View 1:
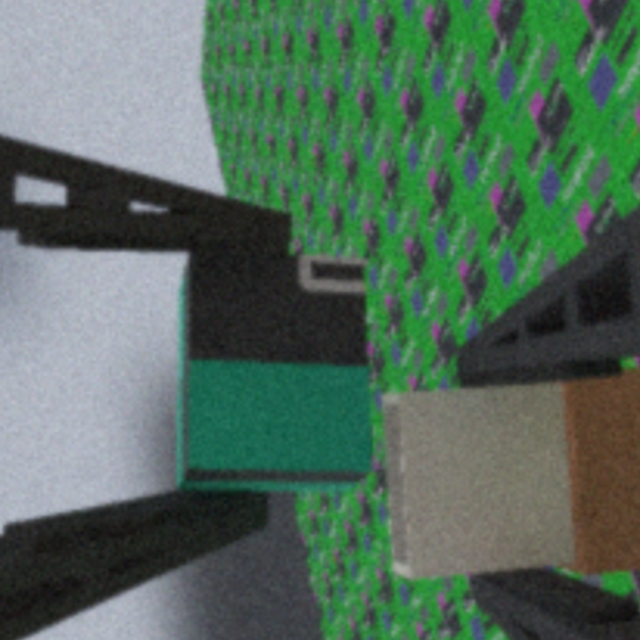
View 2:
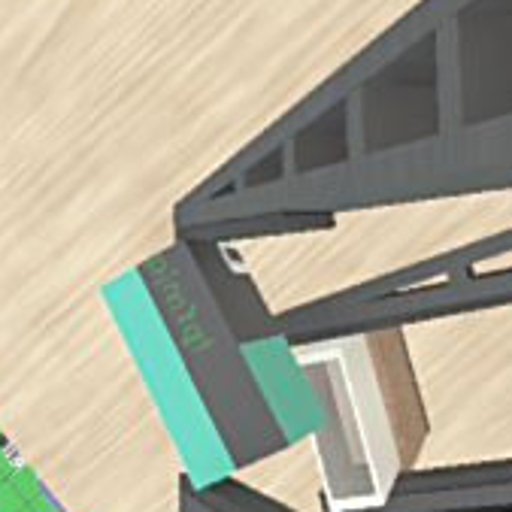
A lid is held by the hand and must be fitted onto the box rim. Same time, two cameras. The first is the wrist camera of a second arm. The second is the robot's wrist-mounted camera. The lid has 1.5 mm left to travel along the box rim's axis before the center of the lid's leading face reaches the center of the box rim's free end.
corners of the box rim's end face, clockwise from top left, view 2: (289, 357), (339, 347), (383, 504), (331, 511)
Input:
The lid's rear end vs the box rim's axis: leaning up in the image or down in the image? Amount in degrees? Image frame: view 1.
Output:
up, 5 degrees
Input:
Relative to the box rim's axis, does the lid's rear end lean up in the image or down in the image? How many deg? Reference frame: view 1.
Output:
up, 5 degrees
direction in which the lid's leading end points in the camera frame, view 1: [0.98, 0.04, 0.21]
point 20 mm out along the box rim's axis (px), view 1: (236, 496)
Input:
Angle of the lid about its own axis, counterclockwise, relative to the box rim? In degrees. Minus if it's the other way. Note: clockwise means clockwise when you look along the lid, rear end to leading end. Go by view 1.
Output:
14
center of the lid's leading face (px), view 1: (356, 376)
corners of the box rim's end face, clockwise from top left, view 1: (381, 394), (398, 392), (411, 579), (393, 571)
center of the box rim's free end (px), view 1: (395, 483)
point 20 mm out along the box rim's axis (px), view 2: (308, 465)
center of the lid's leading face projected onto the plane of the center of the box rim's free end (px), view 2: (242, 348)
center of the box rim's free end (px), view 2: (335, 429)
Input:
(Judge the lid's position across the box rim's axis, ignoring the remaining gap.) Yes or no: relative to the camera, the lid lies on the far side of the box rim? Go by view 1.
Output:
Yes
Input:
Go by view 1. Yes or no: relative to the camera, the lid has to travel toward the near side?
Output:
Yes
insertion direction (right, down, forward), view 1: [0.97, -0.05, 0.22]
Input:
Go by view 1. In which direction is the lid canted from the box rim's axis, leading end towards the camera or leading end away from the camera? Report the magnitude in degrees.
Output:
0 degrees
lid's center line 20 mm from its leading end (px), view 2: (197, 361)
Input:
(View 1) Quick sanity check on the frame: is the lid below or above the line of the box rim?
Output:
Above
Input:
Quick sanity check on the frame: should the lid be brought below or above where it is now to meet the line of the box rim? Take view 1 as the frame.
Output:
Below
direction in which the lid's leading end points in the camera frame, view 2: [0.47, 0.05, 0.88]
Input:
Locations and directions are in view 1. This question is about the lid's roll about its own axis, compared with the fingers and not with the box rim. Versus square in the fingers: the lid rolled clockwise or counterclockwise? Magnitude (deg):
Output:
counterclockwise, 27 degrees
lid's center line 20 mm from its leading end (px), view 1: (207, 370)
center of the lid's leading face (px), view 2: (240, 350)
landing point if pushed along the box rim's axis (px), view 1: (366, 376)
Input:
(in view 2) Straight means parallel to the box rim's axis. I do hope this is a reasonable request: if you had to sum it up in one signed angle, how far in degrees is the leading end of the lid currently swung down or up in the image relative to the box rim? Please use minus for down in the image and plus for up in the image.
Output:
-5°
